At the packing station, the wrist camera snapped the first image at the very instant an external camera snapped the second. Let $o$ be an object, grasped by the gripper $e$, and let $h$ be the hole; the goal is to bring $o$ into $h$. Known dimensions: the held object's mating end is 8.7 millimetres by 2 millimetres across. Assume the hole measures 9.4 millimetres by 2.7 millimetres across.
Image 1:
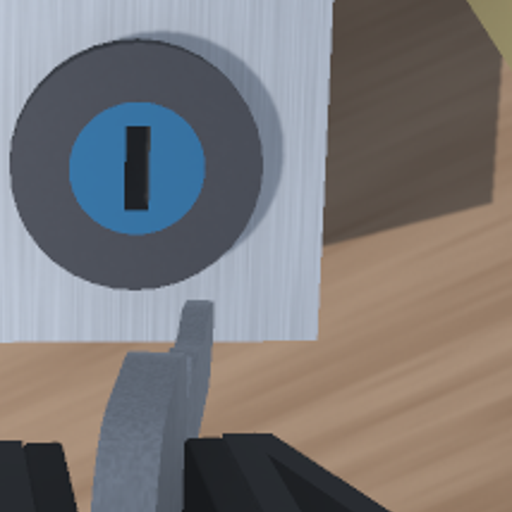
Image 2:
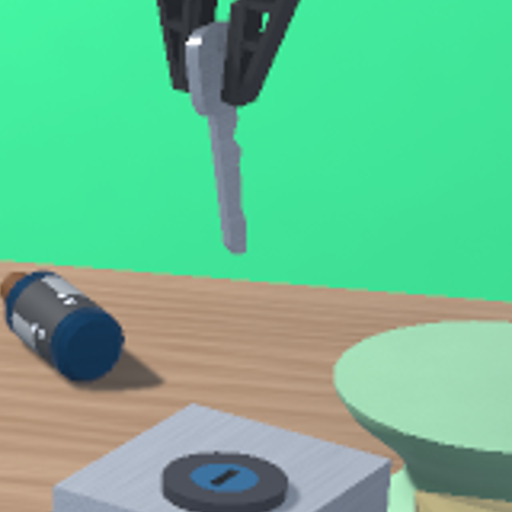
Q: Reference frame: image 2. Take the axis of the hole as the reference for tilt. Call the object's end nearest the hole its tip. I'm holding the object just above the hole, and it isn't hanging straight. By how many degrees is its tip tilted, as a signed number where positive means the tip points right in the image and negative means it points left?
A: 10°

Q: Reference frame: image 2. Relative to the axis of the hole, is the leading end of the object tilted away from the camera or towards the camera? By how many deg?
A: 6° towards

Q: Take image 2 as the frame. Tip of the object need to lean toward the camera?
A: No

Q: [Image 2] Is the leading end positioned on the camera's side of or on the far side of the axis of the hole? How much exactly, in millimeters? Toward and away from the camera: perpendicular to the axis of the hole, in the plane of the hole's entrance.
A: 0.3 mm to the camera's side

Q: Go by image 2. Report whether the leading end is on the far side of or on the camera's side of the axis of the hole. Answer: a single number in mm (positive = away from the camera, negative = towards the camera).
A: -0.3
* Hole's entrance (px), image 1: [137, 168]
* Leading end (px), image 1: [200, 316]
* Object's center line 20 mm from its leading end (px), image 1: [176, 411]
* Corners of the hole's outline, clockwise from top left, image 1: [125, 125], [150, 126], [148, 211], [123, 211]
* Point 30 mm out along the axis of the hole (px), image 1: [163, 240]
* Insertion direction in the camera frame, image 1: [-0.08, -0.20, 0.98]
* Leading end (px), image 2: [239, 252]
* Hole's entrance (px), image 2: [224, 477]
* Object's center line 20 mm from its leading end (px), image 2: [228, 160]
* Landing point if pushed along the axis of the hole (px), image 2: [227, 478]
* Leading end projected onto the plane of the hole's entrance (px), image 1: [143, 168]

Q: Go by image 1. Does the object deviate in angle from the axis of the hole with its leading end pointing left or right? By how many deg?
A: 11° right

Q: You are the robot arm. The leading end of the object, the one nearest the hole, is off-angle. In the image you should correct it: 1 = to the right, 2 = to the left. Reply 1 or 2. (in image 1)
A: 2
